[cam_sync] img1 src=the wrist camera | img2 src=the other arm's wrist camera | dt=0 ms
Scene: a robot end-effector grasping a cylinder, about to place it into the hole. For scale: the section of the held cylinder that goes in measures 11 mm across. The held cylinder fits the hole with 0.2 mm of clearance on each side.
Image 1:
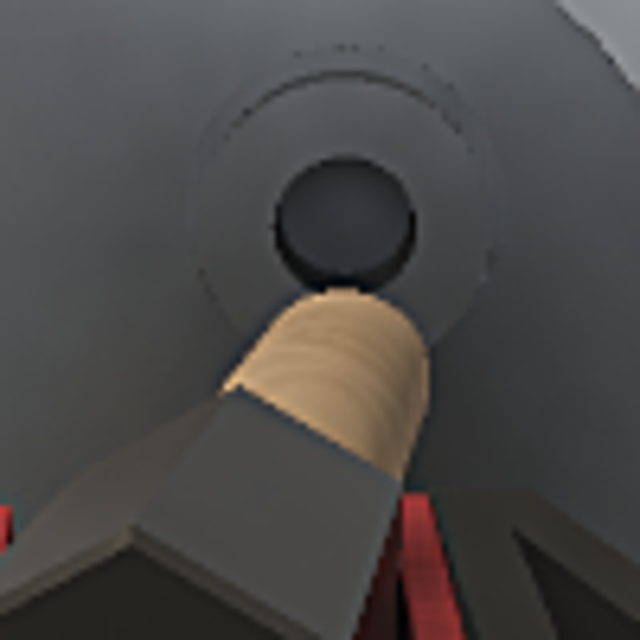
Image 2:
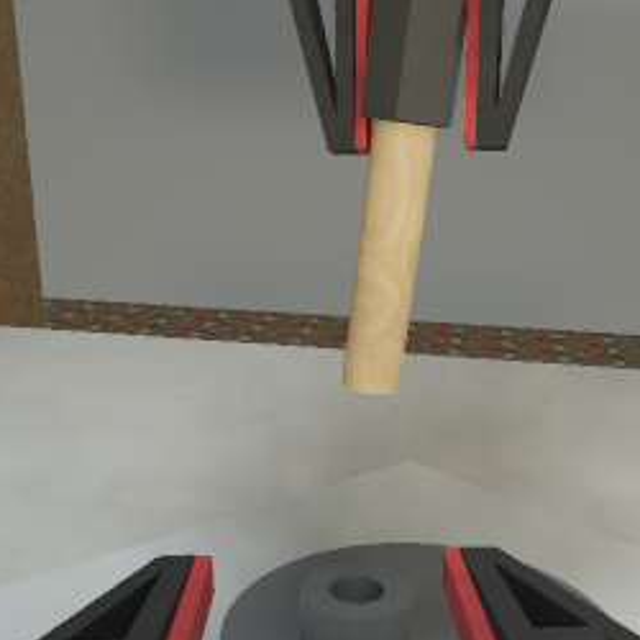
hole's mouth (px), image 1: x=345, y=228
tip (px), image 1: x=342, y=377
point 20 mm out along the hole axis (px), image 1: x=344, y=259
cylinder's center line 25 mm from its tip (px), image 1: x=297, y=461
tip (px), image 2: x=370, y=385
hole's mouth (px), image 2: x=356, y=589
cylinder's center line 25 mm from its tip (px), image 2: x=388, y=253
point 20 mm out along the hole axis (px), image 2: x=359, y=500
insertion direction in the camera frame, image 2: [-0.03, 0.93, 0.38]
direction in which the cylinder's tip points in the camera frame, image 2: [-0.12, 0.91, 0.39]
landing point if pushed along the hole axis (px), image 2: x=362, y=579
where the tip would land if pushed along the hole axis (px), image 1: x=343, y=285

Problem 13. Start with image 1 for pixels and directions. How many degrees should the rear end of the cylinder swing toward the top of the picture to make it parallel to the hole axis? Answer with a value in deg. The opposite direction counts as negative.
+0.3

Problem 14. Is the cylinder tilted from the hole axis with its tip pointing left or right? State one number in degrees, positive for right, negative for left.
+5.3

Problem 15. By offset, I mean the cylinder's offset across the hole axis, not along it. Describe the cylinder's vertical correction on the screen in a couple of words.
Move it up

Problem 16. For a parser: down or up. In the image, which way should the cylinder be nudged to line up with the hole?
up

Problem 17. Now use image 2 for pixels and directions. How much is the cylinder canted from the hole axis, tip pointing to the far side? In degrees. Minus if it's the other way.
+1.0
